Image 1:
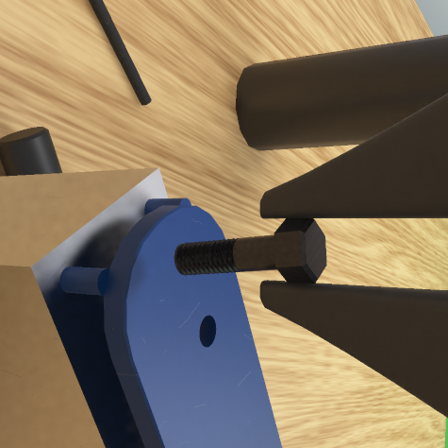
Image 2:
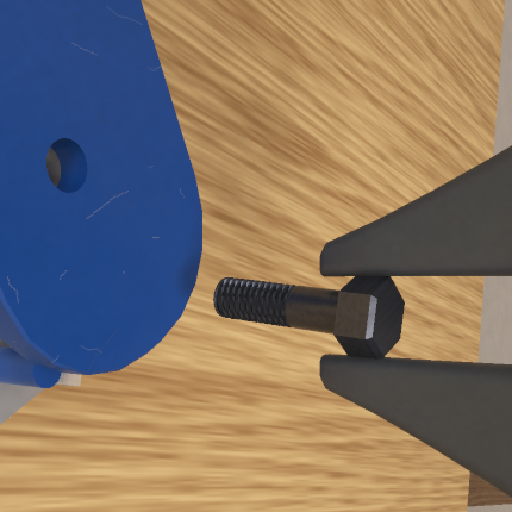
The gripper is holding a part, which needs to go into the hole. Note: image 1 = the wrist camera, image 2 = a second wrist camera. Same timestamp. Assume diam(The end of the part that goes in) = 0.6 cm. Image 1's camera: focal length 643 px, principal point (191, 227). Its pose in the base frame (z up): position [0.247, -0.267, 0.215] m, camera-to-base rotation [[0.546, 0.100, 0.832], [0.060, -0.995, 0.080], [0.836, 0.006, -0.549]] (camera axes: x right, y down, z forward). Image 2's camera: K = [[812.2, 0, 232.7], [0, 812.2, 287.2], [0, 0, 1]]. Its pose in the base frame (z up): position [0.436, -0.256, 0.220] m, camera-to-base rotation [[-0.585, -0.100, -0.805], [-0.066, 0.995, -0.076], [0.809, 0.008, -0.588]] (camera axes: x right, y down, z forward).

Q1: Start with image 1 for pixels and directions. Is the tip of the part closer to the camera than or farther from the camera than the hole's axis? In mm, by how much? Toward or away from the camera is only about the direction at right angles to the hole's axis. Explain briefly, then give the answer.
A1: Image 1: leading end at (182, 259), hole at (207, 331)
Image 2: leading end at (225, 297), hole at (67, 165)
Let g be the gap along the axis, d the offset away from image 1's camera, and s the offset downward in image 1
s ≈ -13.6 mm
In image 1 it looks -5.8 mm out along the axis: 0.85 g + 0.52 d + 0.03 s = -5.8
In image 2 it looks 19.2 mm out along the axis: 0.68 g - 0.69 d + 0.24 s = 19.2
Solving: g = 8.5 mm, d = -24.2 mm
Final answer: Closer, 24.2 mm
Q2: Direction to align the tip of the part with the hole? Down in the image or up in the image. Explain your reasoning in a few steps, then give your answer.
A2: Leading end at (182, 259), hole at (207, 331)
Gap along the axis ≈ 8.5 mm
Pushed straight in, it lands at (145, 257)
Its miss has a component of 68.0 px up in the image
Scale that way ≈ 5.0 px/mm
Offset = 68.0 / 5.0 = 13.6 mm
Final answer: Down
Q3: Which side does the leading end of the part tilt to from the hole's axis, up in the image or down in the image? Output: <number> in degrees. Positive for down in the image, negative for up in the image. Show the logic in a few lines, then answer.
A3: Leading end at (182, 259)
20 mm back along its center line: (284, 251)
If it were straight, that would be at (284, 263)
The difference has a component of 11.4 px up in the image
At about 6.15 px/mm, that's 11.4 / 6.15 = 1.9 mm
Its rear end leans asin(1.9 / 20) = 5° that way, so its leading end points down in the image
Final answer: 5
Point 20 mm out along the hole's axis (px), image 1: (293, 340)
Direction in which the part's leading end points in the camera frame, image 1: [-0.83, 0.09, 0.55]
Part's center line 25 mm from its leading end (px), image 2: (384, 318)
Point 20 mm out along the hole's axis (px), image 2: (189, 151)
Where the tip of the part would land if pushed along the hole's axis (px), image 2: (179, 296)
